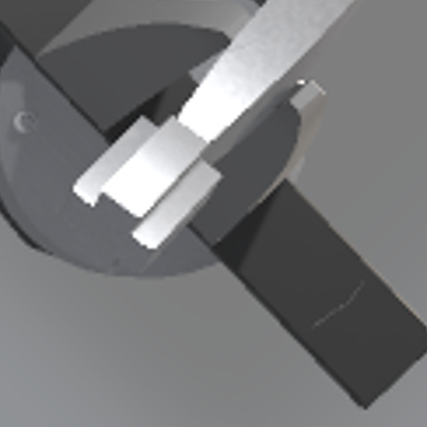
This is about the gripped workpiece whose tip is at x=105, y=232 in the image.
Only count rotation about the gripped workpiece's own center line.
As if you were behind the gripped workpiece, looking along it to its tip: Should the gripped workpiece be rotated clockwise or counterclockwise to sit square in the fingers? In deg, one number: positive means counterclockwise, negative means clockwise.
14.9

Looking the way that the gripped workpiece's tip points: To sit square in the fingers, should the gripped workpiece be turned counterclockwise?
yes

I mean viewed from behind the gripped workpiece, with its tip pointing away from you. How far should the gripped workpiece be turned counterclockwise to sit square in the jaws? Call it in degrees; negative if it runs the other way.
14.9
